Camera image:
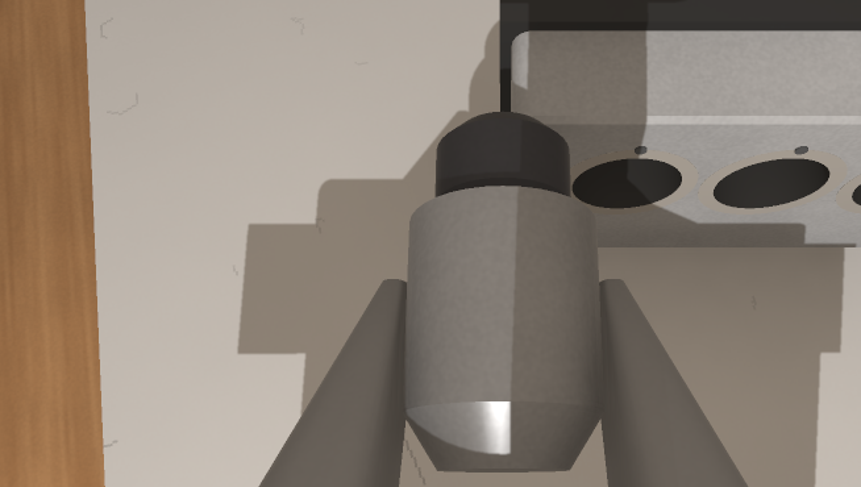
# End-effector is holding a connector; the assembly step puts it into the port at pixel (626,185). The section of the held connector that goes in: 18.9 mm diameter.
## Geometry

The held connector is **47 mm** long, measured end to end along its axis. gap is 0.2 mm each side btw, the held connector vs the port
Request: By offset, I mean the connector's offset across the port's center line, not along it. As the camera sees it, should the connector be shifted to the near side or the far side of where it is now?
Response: the far side
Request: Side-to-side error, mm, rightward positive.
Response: -19.3 mm
